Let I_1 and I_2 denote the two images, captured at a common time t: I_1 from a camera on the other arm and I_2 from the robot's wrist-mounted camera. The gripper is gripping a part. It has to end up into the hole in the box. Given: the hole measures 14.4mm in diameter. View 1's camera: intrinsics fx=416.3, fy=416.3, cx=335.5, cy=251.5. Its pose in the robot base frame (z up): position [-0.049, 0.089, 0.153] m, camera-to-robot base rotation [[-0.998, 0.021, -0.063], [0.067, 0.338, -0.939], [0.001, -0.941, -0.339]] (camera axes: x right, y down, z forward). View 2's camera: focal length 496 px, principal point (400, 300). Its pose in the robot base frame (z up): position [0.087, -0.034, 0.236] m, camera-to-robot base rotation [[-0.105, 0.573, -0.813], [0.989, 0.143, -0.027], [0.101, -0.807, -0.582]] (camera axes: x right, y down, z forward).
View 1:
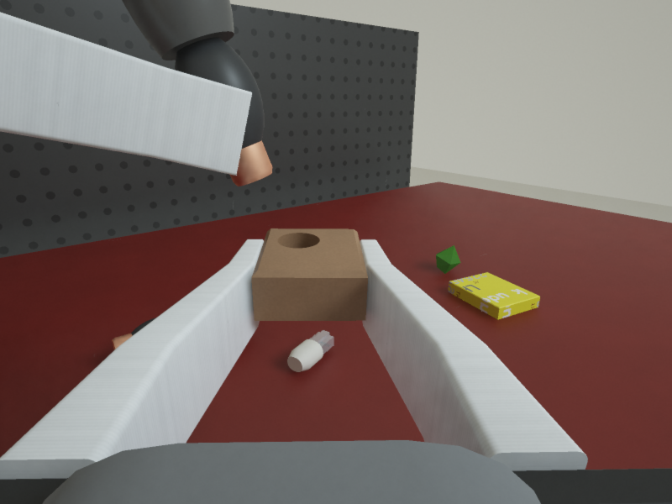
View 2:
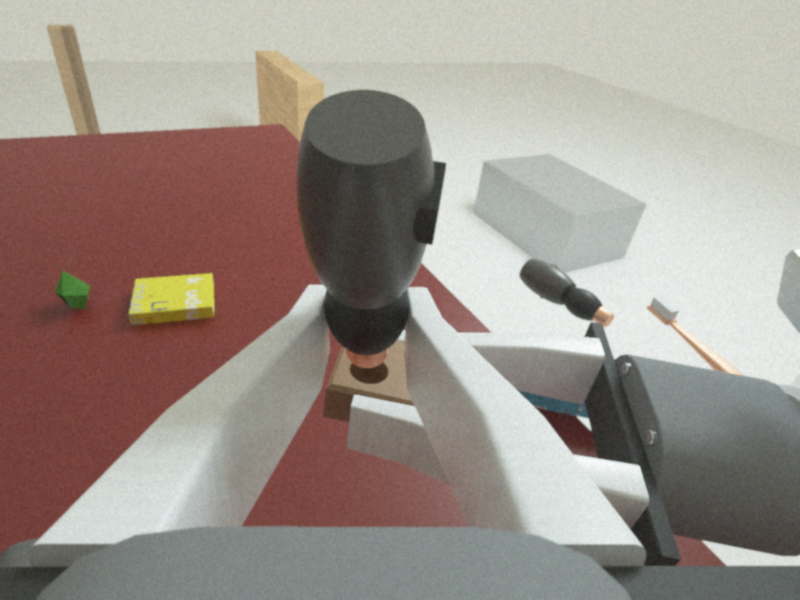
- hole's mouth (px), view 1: (298, 240)
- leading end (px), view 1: (254, 179)
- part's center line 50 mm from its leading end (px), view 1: (184, 12)
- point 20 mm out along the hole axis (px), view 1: (297, 182)
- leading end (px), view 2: (367, 351)
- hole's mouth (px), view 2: (369, 369)
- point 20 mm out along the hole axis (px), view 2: (376, 327)
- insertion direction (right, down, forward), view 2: [-0.16, 0.80, 0.57]
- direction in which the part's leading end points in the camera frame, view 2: [-0.05, 0.57, 0.82]
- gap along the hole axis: 21 mm
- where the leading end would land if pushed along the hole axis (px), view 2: (359, 396)
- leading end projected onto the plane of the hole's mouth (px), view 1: (258, 239)
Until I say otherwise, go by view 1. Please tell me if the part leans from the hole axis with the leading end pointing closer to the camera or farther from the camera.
closer
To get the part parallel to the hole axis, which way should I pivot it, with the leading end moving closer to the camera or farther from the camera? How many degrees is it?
farther, 5 degrees
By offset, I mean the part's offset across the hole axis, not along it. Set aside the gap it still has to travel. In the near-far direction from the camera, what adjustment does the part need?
Move it nearer the camera.
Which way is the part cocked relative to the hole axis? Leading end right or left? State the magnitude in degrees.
right, 20 degrees
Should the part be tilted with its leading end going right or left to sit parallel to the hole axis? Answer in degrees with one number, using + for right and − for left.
-20
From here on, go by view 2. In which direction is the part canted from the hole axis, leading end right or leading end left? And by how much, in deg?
right, 5 degrees
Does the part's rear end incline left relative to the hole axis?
yes
